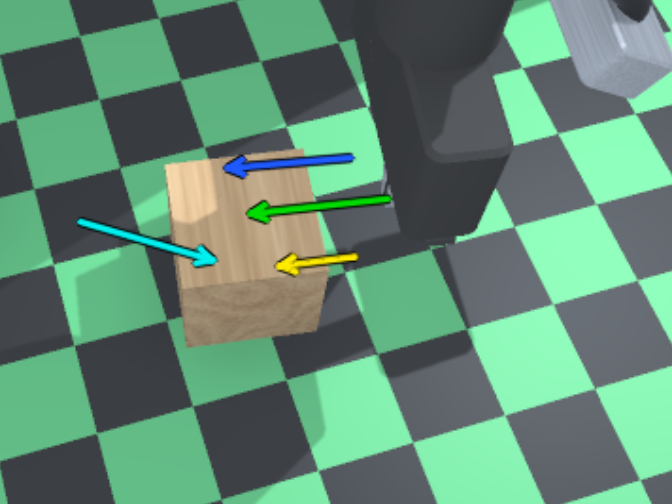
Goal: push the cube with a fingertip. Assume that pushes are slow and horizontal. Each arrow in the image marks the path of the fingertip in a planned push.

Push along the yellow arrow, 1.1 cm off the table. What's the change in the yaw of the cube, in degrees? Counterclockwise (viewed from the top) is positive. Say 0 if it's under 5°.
0
